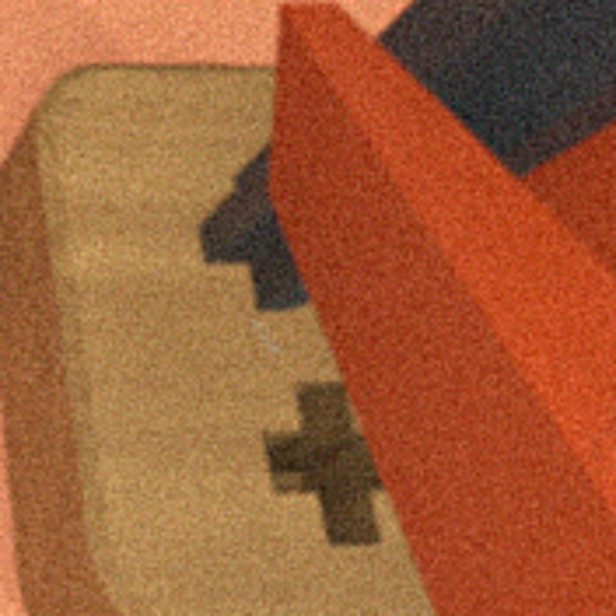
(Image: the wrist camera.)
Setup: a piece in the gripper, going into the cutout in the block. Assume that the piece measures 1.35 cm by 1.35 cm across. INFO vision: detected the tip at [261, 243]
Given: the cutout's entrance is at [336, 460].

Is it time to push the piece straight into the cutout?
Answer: Not yet. Tilt the piece's rear end 6° to the right and 5° toward the top of the picture, pivoting on its tip. Shift the piece 9.0 mm to the right and 18.5 mm toward the bottom of the picture. Then slide it straight in.
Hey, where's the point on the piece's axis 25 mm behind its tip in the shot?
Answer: [335, 185]
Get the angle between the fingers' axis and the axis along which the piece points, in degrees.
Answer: 45
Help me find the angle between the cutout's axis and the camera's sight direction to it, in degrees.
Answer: 26
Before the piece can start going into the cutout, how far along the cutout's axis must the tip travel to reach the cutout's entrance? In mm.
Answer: 12.2 mm
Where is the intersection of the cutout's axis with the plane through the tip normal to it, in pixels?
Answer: [384, 438]
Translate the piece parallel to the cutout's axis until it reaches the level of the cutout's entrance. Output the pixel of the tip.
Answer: [224, 276]
